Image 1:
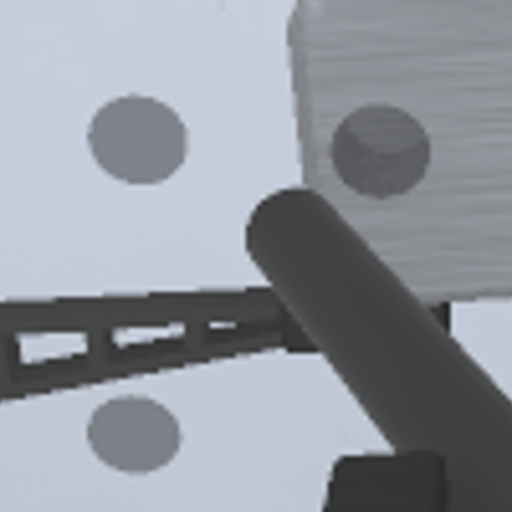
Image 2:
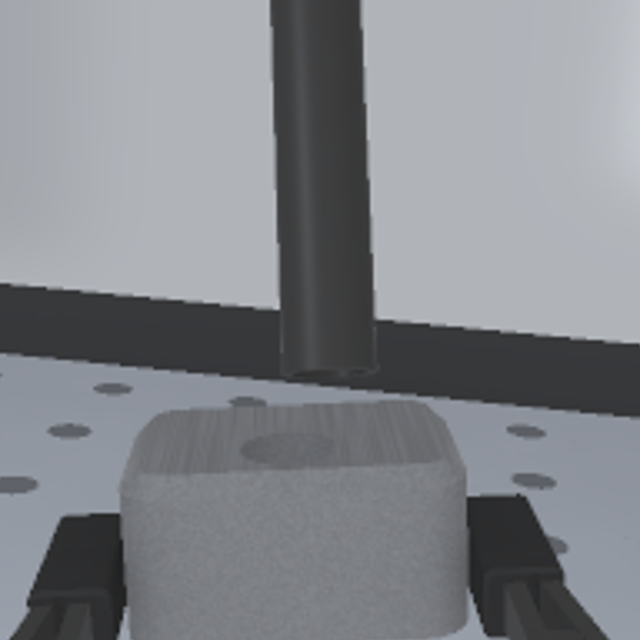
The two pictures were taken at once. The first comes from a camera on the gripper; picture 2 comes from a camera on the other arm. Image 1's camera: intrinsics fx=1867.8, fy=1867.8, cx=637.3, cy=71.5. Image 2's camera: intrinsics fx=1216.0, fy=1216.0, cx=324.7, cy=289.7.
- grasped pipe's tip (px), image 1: (291, 232)
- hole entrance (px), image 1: (380, 151)
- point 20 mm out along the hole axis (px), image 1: (366, 219)
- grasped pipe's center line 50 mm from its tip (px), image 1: (464, 440)
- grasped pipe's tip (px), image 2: (329, 373)
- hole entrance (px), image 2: (288, 447)
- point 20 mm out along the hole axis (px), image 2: (280, 264)
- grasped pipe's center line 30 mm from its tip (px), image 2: (318, 83)
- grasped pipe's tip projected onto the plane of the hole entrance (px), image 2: (333, 474)
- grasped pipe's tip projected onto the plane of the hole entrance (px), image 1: (302, 196)
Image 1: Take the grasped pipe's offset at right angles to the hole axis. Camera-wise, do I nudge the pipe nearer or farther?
nearer
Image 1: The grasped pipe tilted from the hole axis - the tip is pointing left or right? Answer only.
left
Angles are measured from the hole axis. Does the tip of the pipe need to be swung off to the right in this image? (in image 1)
Yes.
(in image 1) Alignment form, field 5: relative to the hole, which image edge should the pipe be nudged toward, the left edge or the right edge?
Right edge
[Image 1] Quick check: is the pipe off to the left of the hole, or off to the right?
It's off to the left.
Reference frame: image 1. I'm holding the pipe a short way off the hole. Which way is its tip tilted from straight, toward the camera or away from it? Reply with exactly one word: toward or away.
away
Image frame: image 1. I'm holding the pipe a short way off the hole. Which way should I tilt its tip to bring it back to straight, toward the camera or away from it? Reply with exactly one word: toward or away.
toward
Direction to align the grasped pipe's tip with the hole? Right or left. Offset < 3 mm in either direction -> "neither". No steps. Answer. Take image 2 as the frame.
left
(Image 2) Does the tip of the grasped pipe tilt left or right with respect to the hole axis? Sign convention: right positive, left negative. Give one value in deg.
-0.2
